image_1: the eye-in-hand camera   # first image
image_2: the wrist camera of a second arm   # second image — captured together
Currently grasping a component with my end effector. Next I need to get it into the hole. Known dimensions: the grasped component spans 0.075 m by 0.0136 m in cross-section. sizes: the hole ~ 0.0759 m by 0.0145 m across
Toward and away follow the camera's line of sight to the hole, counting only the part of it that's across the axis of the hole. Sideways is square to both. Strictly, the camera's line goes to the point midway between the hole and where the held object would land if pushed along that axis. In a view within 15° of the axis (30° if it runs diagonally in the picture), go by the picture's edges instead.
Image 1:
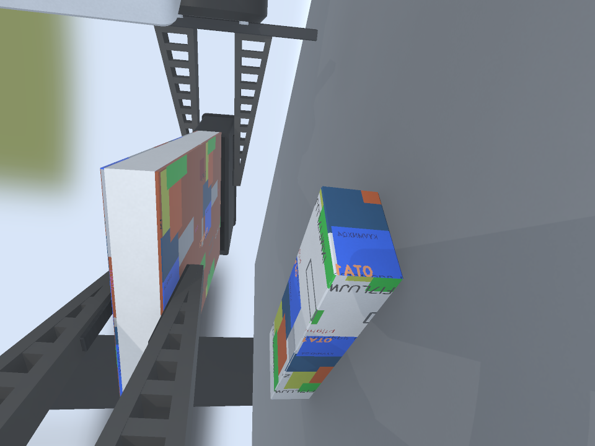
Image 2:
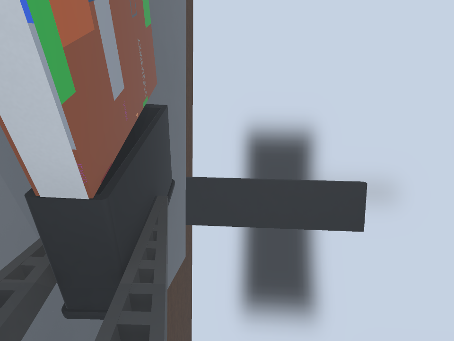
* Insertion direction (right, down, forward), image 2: [-0.05, 0.87, 0.49]
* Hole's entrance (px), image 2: (120, 135)
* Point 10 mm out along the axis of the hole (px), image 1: (209, 205)

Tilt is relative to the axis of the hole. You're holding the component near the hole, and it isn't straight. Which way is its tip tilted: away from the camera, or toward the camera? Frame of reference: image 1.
away
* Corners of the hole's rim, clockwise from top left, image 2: (41, 190), (131, 105), (160, 106), (98, 192)
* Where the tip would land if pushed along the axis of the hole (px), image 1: (210, 191)

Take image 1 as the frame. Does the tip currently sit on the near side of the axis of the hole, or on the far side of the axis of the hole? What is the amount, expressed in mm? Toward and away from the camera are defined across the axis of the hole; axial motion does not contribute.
Near side, 4 mm

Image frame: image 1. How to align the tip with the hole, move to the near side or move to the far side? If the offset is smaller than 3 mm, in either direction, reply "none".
Far side
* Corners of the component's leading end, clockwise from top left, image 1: (196, 130), (221, 132), (219, 253), (197, 253)

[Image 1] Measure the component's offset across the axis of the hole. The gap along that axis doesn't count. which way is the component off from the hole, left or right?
left

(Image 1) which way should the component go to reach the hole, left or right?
right
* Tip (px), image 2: (115, 123)

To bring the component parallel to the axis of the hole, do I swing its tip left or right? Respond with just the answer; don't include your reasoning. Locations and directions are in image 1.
Left

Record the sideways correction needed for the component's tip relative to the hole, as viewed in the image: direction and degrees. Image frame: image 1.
Left, 3°
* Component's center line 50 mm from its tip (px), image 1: (192, 221)
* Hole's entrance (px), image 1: (211, 198)
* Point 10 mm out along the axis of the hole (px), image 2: (116, 109)
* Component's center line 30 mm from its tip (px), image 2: (94, 29)
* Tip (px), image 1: (209, 195)
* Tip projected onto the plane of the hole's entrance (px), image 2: (117, 140)
